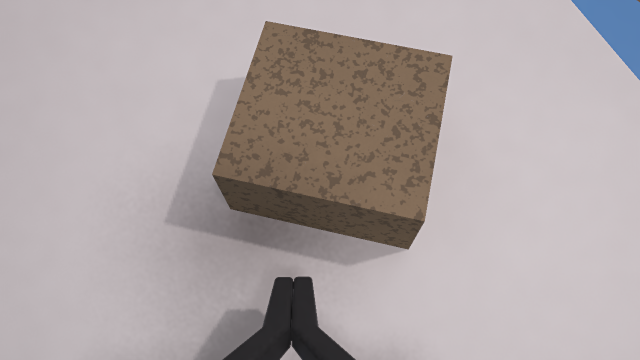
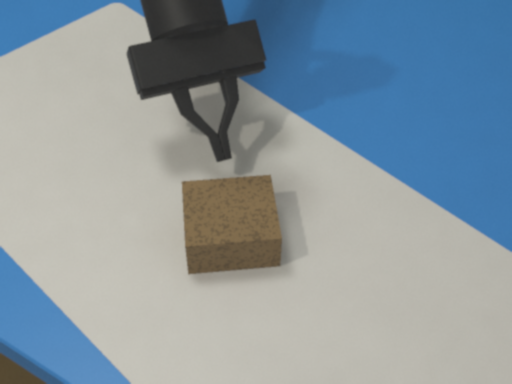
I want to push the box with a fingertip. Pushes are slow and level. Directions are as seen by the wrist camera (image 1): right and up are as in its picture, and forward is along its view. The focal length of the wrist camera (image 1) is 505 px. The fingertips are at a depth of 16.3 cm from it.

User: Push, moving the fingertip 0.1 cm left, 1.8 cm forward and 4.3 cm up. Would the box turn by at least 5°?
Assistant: Yes.

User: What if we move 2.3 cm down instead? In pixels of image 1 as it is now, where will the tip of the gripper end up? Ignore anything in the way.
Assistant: [293, 359]

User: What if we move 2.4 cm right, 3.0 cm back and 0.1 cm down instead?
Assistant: [380, 317]

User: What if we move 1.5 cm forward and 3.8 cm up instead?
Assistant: [296, 171]
